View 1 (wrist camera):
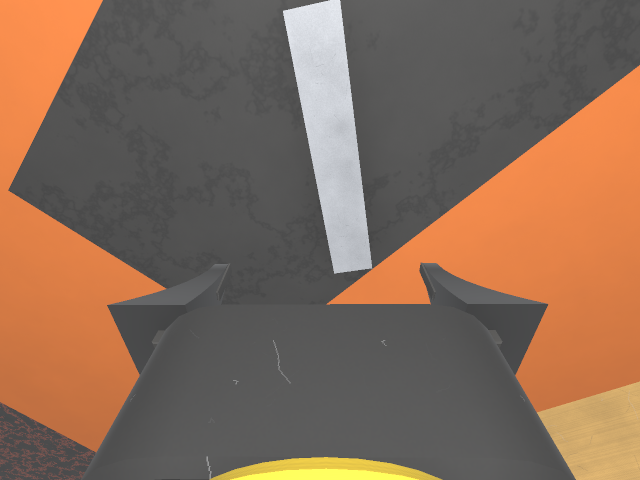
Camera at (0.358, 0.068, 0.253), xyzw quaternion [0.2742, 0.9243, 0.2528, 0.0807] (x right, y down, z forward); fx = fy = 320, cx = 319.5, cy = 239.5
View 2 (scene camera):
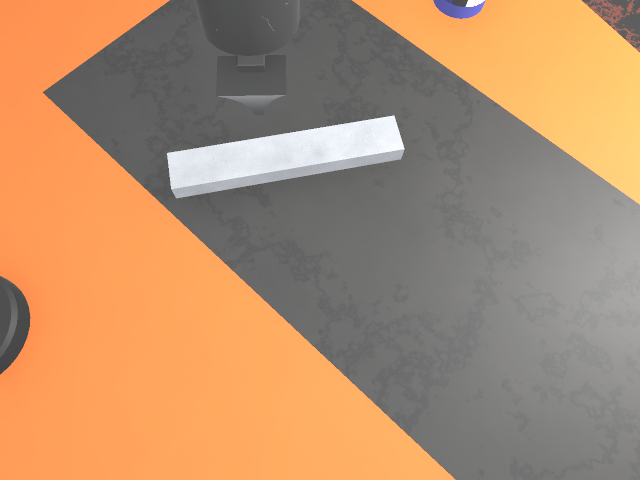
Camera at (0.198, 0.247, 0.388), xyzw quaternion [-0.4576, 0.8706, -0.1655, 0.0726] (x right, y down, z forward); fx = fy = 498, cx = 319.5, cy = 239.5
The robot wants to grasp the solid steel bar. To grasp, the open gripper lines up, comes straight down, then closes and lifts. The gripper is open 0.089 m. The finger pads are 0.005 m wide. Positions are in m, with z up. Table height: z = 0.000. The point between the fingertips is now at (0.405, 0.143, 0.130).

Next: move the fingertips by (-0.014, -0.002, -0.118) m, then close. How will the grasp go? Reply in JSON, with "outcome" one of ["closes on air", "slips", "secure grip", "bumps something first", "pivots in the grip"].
{"outcome": "secure grip"}

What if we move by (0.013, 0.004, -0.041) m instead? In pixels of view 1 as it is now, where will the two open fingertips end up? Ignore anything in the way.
(236, 241) and (385, 240)

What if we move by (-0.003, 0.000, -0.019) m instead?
(244, 244) and (415, 243)

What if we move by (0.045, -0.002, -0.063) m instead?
(202, 239) and (332, 239)

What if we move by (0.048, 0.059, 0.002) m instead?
(234, 373) and (386, 373)

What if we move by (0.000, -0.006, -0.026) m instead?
(236, 232) and (402, 231)

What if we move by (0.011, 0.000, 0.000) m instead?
(213, 277) and (398, 276)

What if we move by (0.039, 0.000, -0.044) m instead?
(202, 253) and (344, 252)

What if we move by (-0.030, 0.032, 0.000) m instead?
(321, 284) and (505, 283)
